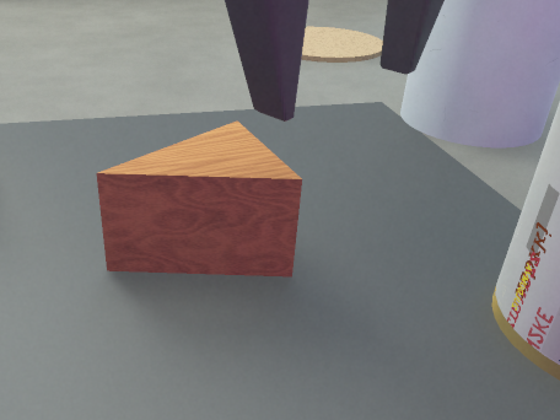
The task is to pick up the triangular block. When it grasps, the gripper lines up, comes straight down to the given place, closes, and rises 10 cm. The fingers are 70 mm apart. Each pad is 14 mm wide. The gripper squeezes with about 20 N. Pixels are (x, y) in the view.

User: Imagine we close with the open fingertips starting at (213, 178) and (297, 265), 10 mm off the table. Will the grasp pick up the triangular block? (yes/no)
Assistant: yes
